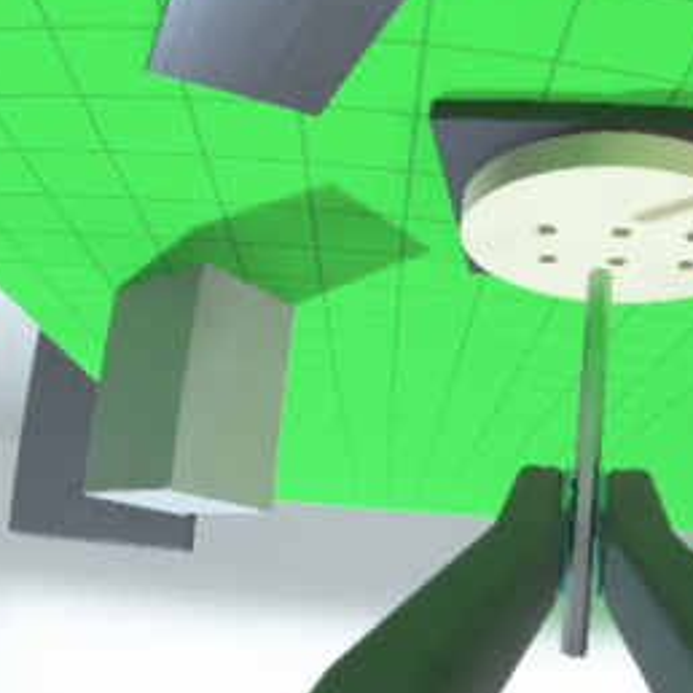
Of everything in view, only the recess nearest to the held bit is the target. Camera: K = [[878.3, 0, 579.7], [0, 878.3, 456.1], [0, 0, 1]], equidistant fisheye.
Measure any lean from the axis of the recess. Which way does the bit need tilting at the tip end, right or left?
Left

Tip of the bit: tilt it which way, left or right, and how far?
2.0° to the left

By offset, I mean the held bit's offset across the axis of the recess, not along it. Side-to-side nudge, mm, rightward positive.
4.0 mm
